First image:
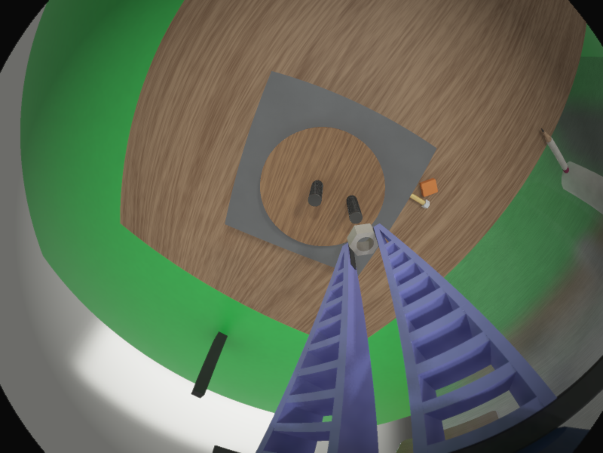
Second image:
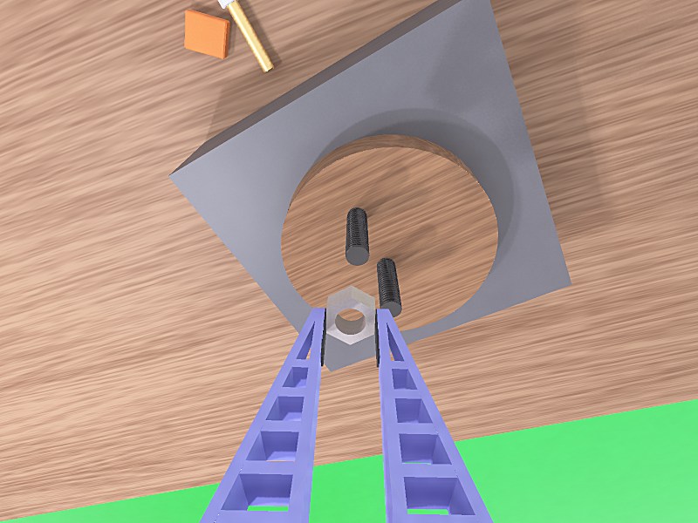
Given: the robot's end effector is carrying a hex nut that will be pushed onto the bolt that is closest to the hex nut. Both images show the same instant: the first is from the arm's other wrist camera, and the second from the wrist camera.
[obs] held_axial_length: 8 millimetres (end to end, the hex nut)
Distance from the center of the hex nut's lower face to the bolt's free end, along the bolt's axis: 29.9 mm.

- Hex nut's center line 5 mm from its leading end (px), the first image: (363, 240)
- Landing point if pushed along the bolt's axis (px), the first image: (356, 214)
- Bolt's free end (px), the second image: (357, 256)
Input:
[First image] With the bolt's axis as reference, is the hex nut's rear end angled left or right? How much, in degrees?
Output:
Right, 4°
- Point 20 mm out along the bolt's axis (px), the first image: (359, 231)
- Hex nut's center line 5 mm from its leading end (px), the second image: (350, 316)
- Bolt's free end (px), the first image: (356, 218)
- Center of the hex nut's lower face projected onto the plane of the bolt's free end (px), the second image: (351, 261)
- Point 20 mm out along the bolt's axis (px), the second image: (357, 285)
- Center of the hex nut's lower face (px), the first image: (362, 235)
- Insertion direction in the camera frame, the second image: [0.01, -0.55, 0.83]
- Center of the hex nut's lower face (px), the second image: (351, 308)
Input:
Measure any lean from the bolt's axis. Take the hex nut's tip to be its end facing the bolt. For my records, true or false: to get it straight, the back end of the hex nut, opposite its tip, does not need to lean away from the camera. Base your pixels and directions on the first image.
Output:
True
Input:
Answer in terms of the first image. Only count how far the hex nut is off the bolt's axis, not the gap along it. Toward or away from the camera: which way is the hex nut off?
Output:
Toward the camera
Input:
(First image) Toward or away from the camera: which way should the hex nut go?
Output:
Away from the camera
